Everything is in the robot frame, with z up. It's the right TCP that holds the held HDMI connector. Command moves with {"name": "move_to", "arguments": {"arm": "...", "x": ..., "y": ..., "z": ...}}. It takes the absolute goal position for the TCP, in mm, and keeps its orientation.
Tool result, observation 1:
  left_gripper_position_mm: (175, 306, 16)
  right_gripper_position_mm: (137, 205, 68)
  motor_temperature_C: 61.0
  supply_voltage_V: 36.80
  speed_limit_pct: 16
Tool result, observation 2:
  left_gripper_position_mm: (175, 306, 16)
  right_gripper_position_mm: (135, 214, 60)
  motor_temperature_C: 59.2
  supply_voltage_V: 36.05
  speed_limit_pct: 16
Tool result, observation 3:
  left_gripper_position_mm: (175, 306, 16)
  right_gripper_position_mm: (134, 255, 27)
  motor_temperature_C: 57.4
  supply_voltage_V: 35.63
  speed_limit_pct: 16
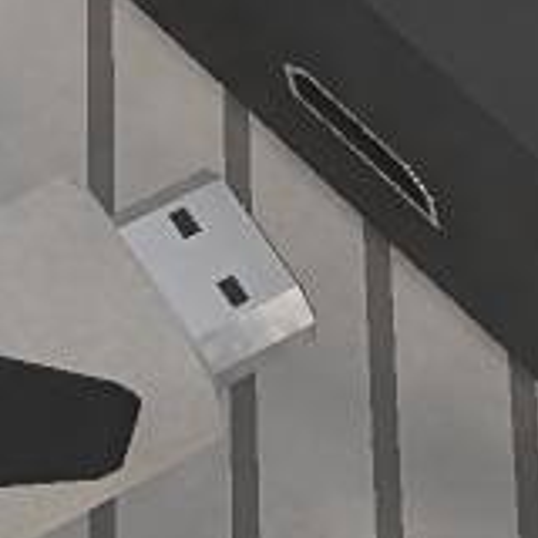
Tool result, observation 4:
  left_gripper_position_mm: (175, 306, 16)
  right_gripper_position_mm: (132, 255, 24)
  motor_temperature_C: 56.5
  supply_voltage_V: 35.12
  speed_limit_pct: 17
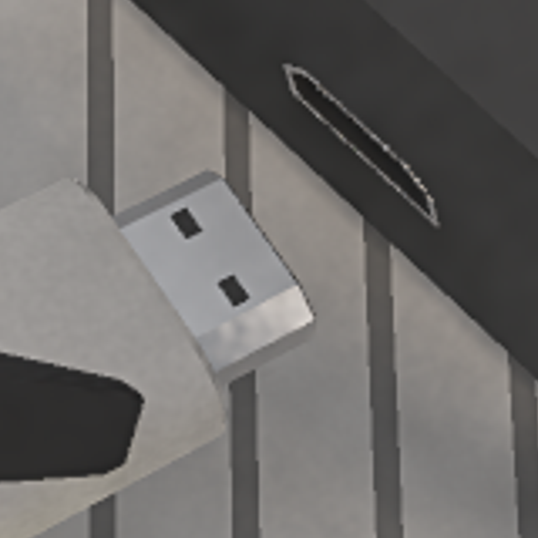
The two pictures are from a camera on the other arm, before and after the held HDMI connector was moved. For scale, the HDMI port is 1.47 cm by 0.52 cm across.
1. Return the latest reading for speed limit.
17%

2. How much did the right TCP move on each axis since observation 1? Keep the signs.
(-5, 50, -44)

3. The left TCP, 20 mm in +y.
{"name": "move_to", "arguments": {"arm": "left", "x": 175, "y": 326, "z": 16}}
